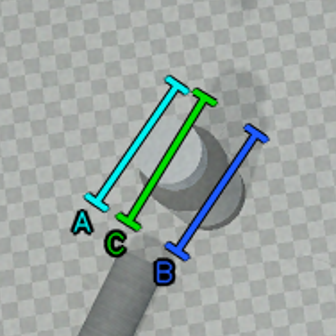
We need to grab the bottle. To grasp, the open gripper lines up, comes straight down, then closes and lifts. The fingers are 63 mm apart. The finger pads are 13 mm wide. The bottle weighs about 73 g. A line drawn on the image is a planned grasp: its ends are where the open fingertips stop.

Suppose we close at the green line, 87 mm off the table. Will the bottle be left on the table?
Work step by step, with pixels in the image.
Open fingertips: [128, 221] and [204, 97]
Way in: clear.
The fingers overlap it by 11 mm from their tips.
Width at the pads: 27 mm
Once gripped, the pads press on it head-on.
Weight: about 73 g
Center of mass: [192, 176], 2 mm horizontally from the middle of where it's gripped
The pads can hold that.
Answer: No
